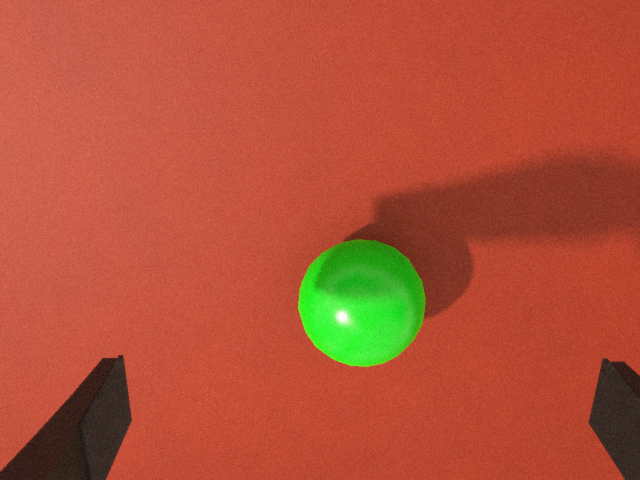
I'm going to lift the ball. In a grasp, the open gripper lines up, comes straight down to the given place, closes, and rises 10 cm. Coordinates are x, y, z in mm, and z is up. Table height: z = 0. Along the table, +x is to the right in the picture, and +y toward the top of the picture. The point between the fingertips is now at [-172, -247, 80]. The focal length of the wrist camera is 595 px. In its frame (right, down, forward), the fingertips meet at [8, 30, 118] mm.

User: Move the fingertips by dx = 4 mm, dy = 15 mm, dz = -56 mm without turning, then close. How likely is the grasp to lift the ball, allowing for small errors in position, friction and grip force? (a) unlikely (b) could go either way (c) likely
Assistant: a

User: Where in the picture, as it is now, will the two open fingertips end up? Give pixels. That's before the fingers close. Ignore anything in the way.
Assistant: [197, 218] and [532, 221]
